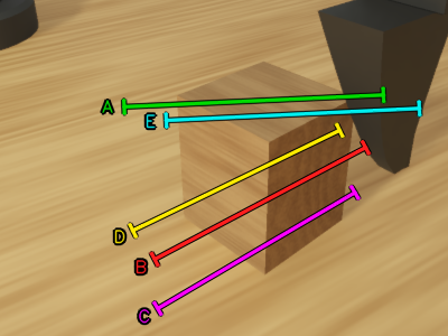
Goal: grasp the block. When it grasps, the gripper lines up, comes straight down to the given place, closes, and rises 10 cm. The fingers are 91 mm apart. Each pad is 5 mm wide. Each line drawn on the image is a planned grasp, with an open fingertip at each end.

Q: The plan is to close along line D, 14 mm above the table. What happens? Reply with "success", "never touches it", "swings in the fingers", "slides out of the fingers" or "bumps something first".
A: success
